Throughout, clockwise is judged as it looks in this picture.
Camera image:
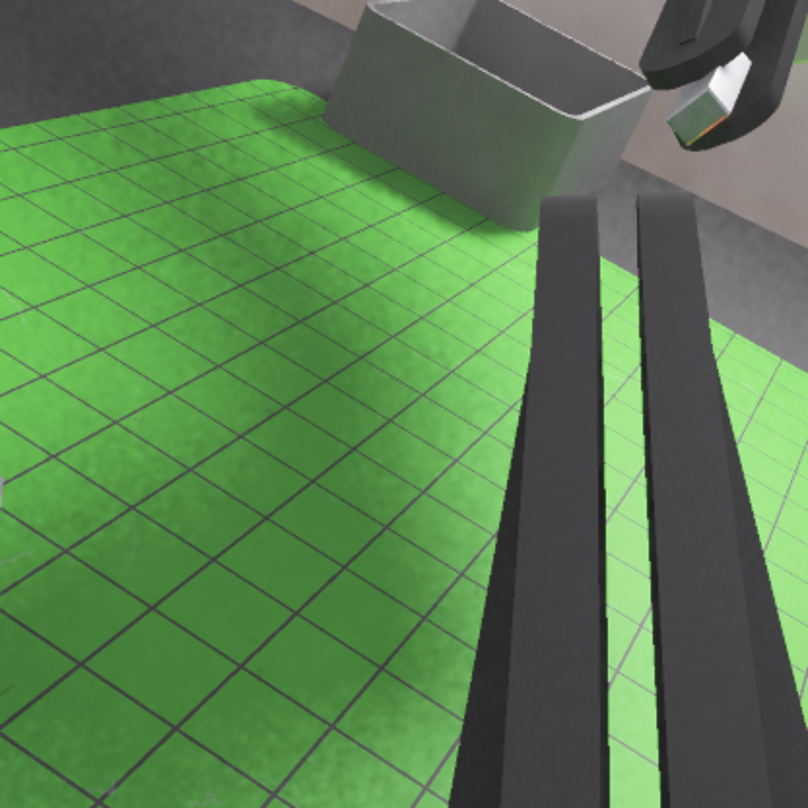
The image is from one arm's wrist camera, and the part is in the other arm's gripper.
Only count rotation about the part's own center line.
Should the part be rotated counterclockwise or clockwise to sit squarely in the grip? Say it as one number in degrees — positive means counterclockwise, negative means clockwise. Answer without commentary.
-15
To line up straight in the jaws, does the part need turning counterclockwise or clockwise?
clockwise
